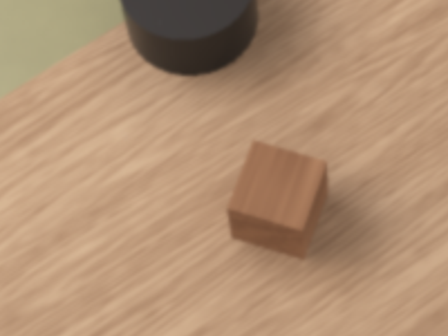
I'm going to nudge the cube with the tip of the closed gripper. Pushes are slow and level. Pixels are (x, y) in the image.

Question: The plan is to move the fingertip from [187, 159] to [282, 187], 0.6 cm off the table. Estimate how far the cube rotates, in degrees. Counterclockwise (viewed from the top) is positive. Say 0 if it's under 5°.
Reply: -34
